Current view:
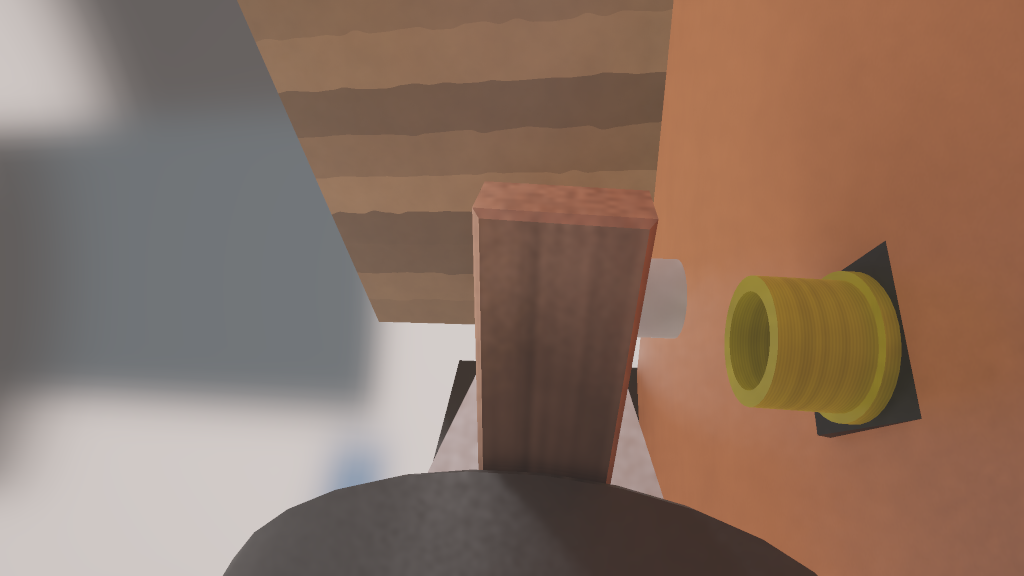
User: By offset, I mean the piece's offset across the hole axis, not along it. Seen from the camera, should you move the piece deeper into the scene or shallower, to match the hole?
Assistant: Shallower
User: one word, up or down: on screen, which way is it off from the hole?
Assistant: up
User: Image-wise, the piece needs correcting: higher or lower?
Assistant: Lower
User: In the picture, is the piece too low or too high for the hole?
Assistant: It's too high in the picture.
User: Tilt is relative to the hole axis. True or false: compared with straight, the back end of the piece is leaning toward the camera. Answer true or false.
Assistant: true
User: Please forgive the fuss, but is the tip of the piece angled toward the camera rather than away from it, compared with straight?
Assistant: No
